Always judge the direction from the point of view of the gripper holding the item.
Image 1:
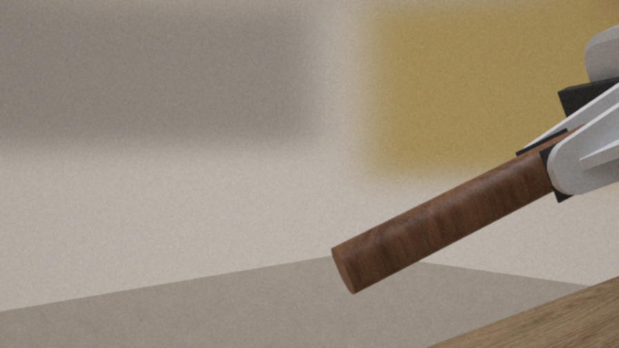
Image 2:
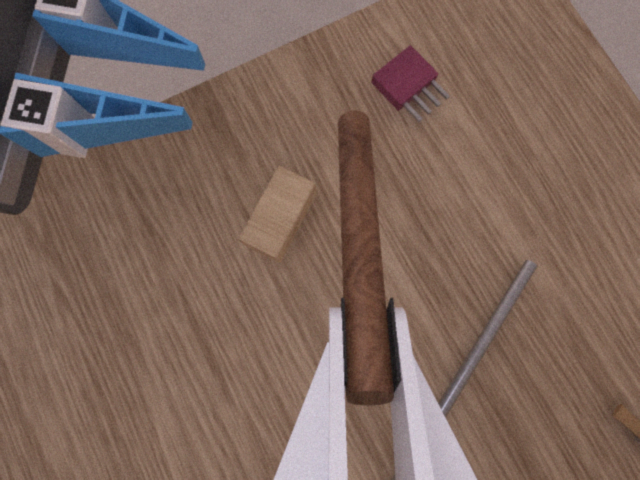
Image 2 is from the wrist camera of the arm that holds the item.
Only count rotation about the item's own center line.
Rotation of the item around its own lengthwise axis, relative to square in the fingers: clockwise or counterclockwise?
Counterclockwise
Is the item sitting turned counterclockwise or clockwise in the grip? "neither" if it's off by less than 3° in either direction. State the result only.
Counterclockwise
